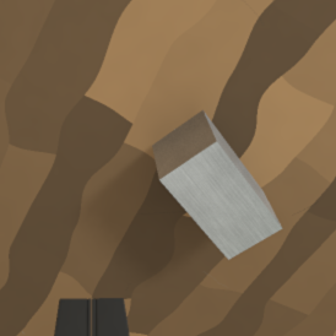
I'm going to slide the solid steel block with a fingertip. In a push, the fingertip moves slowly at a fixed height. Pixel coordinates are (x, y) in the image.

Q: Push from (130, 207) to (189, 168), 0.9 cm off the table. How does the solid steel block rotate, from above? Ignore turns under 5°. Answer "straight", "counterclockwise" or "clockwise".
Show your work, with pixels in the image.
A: In the image, it goes mostly right.
The center of mass is at (215, 186). Projected to the push's height, it's at (212, 178).
The push's line passes above the center of mass.
Pushing right, above the center of mass, turns it clockwise.
Answer: clockwise
